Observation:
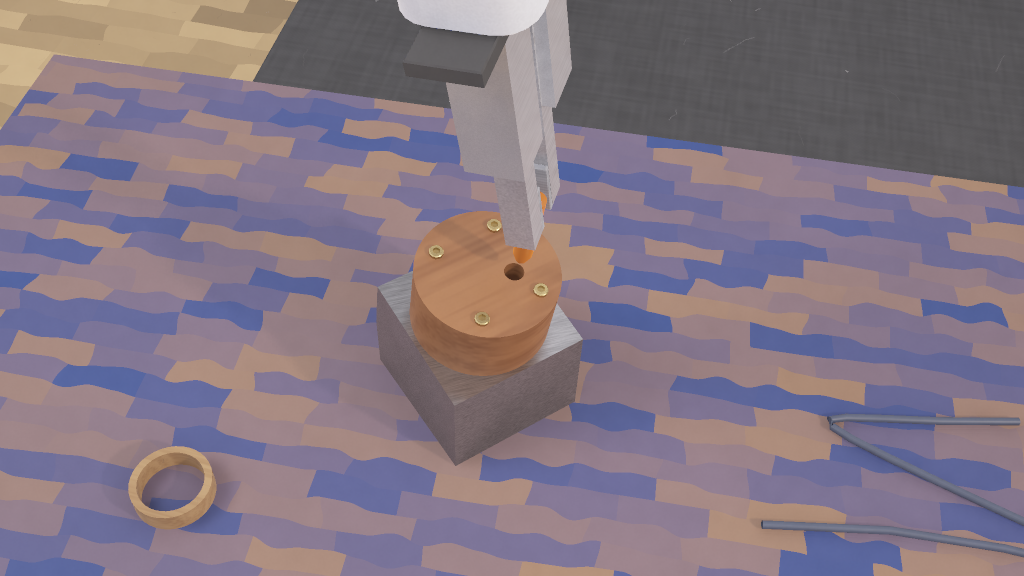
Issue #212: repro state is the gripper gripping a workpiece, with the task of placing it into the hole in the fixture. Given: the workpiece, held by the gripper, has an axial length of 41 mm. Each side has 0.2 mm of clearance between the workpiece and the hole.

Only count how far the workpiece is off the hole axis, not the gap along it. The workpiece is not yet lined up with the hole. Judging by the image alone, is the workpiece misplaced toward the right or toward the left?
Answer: Toward the right
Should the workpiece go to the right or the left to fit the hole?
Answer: It should go to the left.
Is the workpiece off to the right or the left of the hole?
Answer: It's off to the right.
